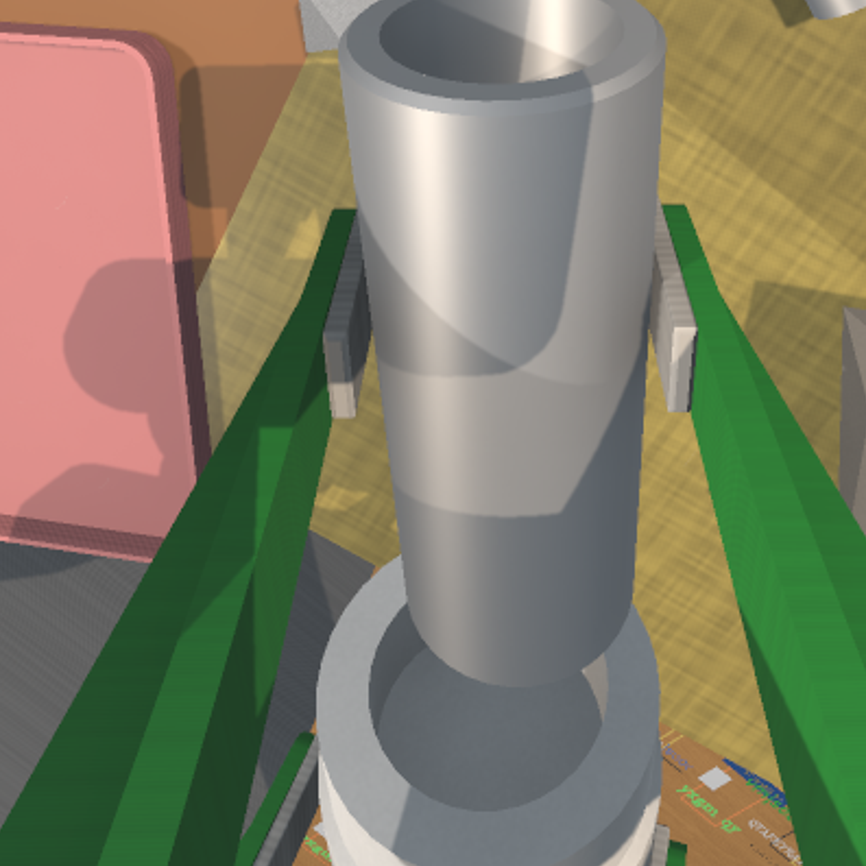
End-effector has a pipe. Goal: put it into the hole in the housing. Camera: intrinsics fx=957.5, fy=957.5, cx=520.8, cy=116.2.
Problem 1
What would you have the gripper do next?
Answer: Move the pipe 4.2 mm to the left. Then push it straight in.
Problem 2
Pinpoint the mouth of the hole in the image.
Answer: (488, 676)
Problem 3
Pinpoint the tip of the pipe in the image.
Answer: (519, 572)
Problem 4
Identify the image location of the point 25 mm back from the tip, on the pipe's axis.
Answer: (515, 426)
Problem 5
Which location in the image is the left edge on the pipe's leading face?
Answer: (406, 577)
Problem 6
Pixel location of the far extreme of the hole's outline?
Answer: (488, 567)
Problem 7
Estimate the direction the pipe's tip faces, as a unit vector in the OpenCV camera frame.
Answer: [0.02, 0.87, 0.49]
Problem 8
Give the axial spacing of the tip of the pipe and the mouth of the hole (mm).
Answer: 21.6
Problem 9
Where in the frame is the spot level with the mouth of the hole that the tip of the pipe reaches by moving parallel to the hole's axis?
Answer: (520, 673)
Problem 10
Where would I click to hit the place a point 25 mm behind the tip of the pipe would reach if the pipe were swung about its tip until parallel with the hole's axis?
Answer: (519, 429)
